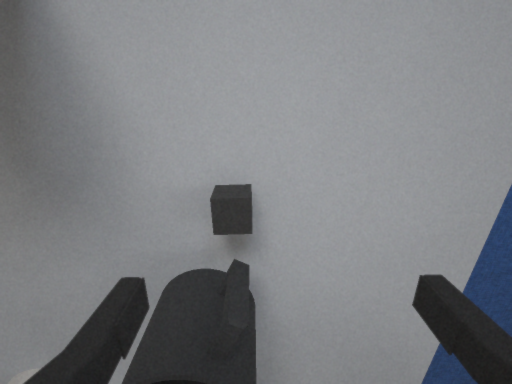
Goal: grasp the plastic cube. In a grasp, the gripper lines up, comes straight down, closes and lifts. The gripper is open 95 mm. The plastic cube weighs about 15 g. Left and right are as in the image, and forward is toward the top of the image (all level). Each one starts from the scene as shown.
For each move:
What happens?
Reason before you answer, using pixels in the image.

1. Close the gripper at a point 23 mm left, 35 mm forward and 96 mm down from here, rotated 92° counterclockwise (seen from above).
Open fingertips: (226, 60) and (236, 210)
Their height above the table: 8 mm
Way in: a finger hits the plastic cube at (245, 222).
Answer: A finger hits the plastic cube on the way in.

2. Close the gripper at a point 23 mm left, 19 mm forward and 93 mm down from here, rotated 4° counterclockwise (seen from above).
Open fingertips: (160, 173) and (306, 163)
Their height above the table: 10 mm
Way in: clear.
Between the pads: nothing. They close 8 mm to the side of it.
Answer: The fingers miss it, and close on air.
